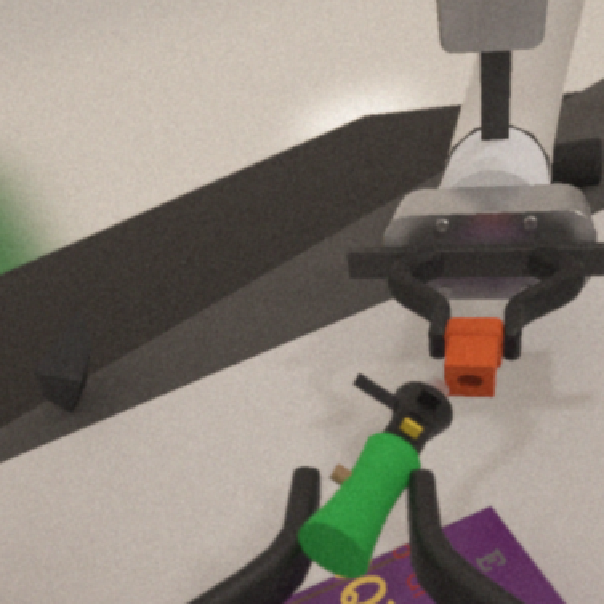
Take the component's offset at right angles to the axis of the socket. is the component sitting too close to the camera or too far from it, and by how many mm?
too far from the camera, 1.3 mm
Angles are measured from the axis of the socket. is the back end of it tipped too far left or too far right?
left
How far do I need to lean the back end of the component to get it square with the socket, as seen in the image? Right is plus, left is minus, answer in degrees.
9°
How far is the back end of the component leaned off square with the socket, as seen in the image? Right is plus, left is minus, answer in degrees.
-9°
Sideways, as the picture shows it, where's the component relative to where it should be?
Too far left
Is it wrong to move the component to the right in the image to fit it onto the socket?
No
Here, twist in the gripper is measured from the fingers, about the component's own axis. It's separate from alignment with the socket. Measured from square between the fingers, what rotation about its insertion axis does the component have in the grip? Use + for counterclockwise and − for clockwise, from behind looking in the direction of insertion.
-25°
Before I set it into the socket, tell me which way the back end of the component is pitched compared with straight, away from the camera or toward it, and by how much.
Toward the camera by 10°
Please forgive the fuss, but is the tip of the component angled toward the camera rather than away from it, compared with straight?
No
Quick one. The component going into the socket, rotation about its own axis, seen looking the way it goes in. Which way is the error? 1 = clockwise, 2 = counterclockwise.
1
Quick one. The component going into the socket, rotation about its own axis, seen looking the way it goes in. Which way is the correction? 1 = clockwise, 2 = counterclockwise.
2
